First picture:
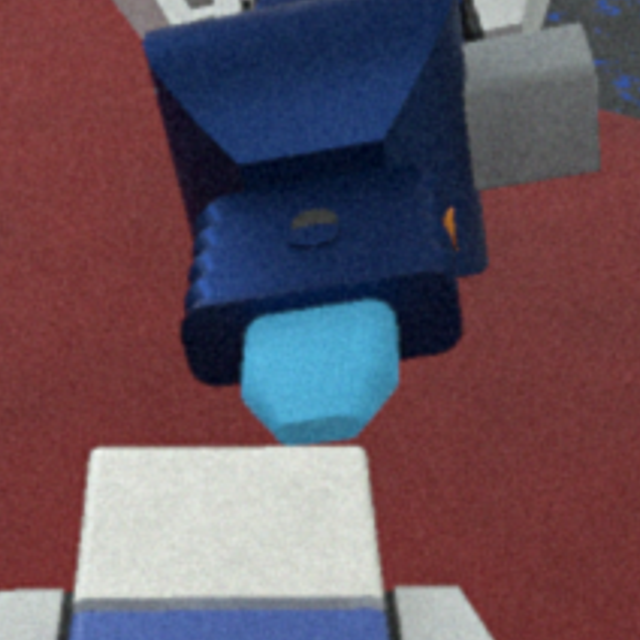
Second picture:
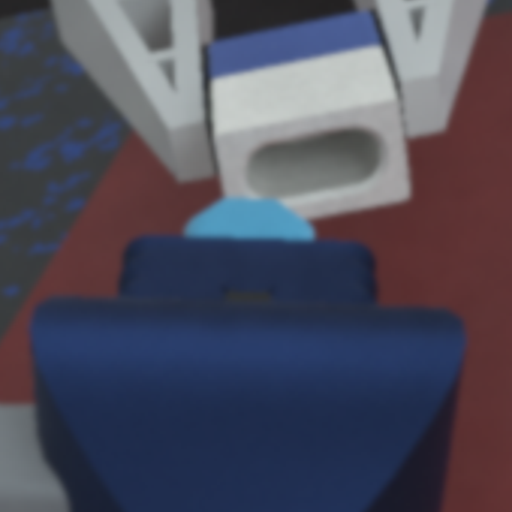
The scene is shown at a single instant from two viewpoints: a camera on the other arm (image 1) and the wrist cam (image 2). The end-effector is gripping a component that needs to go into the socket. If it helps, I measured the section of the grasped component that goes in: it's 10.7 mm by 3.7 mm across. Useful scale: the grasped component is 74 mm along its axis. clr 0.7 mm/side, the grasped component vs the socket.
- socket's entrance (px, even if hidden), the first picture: (228, 510)
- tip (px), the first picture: (318, 430)
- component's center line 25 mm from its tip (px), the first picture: (322, 243)
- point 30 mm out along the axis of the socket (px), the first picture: (226, 265)
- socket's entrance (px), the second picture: (313, 167)
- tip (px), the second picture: (250, 208)
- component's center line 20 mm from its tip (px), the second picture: (246, 328)
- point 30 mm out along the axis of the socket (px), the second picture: (345, 337)
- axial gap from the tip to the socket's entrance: 7.3 mm
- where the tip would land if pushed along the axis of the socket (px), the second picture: (246, 173)
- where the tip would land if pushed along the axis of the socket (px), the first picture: (325, 500)

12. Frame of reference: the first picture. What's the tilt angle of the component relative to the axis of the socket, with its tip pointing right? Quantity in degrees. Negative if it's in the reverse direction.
-3

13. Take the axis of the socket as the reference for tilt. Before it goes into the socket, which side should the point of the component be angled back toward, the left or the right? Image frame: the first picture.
It should be angled back toward the right.

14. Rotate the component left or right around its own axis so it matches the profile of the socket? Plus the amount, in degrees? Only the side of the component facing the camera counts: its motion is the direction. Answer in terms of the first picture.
12 deg right

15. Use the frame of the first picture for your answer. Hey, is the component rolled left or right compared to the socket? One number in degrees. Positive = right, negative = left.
-12

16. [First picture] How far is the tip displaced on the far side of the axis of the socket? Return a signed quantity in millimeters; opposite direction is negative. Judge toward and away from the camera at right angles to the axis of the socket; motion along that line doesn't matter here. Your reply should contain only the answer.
-0.4

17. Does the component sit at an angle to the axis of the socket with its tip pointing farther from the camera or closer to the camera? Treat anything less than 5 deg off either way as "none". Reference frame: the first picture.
none

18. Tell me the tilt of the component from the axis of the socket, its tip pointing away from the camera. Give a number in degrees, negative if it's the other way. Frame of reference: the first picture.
0

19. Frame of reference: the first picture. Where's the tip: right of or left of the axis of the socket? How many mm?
5.9 mm right

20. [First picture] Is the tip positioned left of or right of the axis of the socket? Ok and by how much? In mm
5.9 mm right
